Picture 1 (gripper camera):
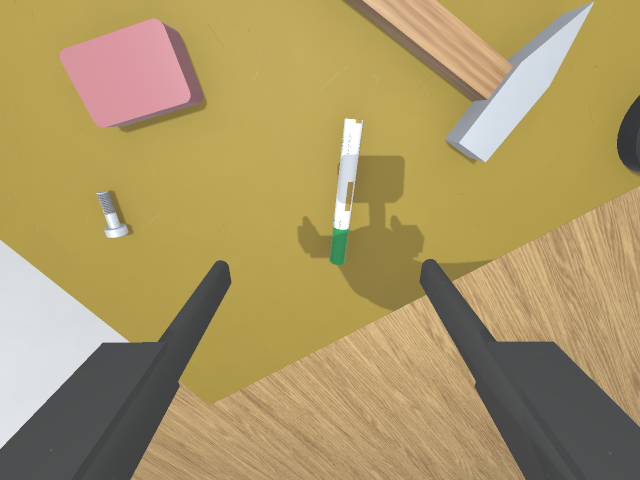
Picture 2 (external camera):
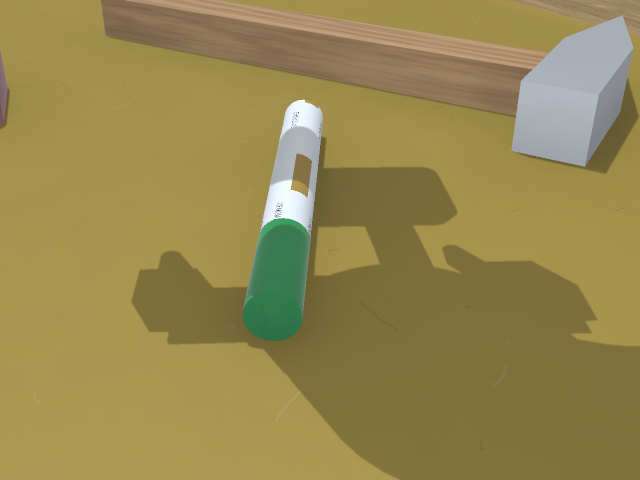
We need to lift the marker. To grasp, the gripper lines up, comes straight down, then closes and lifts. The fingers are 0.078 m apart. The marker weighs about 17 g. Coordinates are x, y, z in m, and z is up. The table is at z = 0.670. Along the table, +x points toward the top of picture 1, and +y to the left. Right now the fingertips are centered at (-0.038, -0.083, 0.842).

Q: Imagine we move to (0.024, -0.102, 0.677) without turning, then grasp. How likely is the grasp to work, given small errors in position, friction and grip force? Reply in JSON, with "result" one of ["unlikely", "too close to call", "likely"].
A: {"result": "unlikely"}
